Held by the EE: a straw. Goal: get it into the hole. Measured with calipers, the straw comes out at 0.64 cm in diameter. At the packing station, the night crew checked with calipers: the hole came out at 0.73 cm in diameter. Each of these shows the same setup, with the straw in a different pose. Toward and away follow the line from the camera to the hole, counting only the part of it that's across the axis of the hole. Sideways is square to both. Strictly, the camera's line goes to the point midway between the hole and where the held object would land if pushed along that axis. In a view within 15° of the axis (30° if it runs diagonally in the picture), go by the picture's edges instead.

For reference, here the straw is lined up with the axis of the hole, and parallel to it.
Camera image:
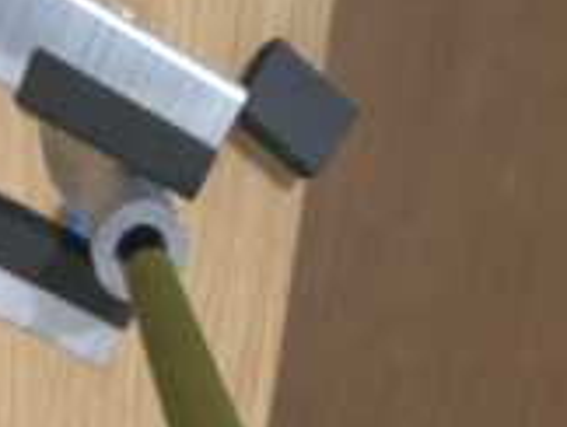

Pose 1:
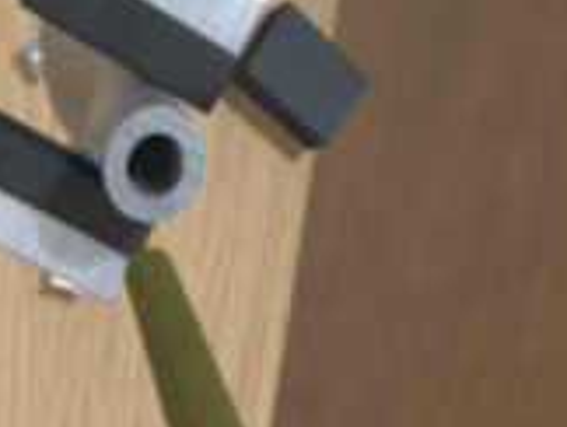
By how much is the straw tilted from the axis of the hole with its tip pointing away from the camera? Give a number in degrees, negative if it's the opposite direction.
0
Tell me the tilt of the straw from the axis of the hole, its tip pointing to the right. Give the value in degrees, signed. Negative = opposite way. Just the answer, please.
0
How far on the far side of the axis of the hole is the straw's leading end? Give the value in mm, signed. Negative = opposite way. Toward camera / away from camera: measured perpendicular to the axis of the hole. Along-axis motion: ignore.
9.2
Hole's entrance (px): (155, 166)
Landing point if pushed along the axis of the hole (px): (143, 257)

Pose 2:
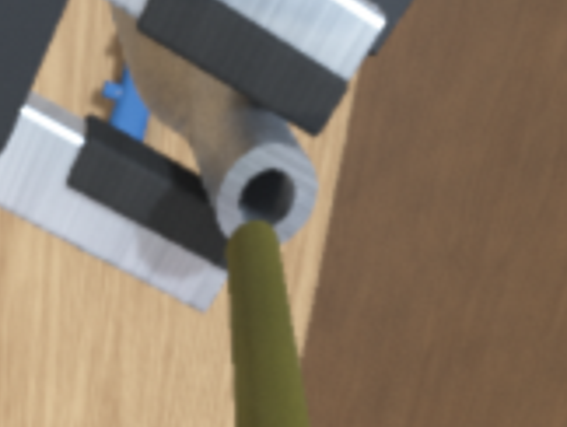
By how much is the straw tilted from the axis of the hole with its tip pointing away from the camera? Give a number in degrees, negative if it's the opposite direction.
8
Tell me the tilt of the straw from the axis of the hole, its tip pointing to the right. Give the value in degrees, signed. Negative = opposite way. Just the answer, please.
5
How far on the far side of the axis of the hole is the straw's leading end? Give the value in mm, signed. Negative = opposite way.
0.3
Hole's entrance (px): (266, 199)
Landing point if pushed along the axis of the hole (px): (240, 219)

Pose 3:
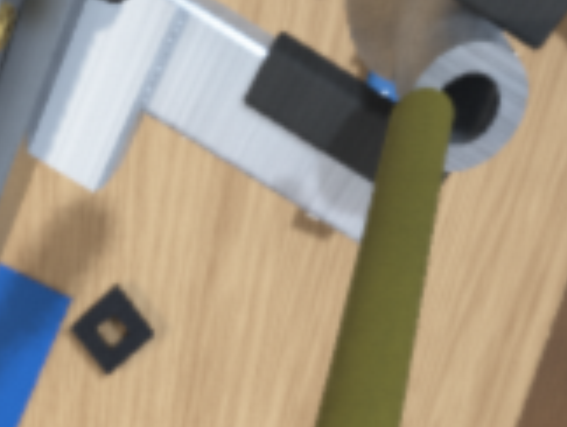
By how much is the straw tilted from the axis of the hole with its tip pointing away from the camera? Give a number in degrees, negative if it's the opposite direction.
-4
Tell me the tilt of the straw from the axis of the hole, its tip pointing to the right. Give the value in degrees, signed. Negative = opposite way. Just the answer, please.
11
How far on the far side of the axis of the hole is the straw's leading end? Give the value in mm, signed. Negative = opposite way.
-3.4
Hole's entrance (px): (464, 109)
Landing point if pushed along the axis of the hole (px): (416, 102)
